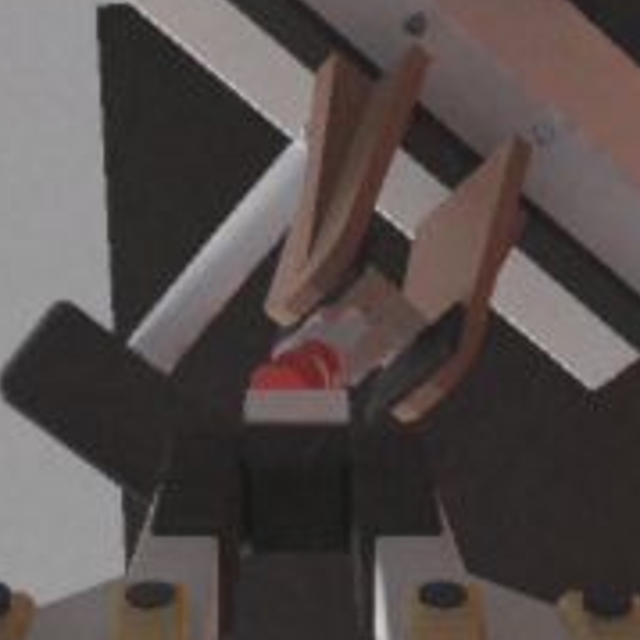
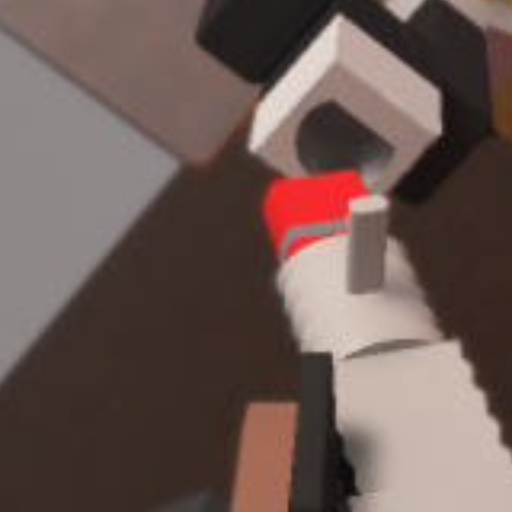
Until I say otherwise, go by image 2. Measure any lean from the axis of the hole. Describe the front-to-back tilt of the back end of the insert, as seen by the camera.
Leaning away from the camera
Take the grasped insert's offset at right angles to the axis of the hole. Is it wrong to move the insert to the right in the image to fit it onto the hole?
No
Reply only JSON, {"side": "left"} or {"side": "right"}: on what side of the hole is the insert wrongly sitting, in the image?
{"side": "left"}
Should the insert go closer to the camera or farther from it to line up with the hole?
Farther
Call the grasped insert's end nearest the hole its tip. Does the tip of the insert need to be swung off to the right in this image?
Yes.
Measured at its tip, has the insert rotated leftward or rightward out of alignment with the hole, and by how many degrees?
Leftward, 18°
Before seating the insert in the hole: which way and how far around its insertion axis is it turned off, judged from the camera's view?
counterclockwise 39°
